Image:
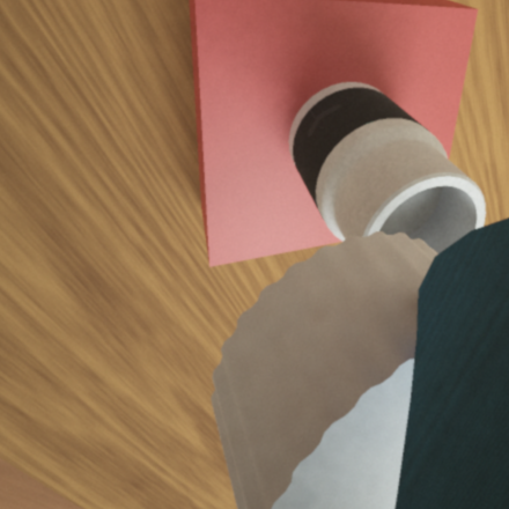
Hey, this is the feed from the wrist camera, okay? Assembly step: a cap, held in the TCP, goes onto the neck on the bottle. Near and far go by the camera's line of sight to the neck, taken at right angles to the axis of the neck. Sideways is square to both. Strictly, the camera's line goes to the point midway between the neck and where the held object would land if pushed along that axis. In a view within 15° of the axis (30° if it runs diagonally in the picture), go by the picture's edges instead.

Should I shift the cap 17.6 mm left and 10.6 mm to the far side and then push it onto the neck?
Not yet. That move goes the wrong way. Swing the cap's tail end 7 degrees left, pivoting on its leading end. Shift the cap 17.6 mm right and 10.6 mm to the far side. Then slide it straight on.
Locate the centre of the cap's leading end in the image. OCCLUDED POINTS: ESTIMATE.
(346, 343)
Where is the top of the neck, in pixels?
(427, 236)
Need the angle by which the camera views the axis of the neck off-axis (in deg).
49
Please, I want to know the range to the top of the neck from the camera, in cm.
7.8 cm
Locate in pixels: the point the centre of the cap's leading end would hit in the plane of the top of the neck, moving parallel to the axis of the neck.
(310, 260)
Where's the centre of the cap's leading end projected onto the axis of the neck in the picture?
(482, 303)
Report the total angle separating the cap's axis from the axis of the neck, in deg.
7
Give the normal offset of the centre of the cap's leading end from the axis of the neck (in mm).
20.6
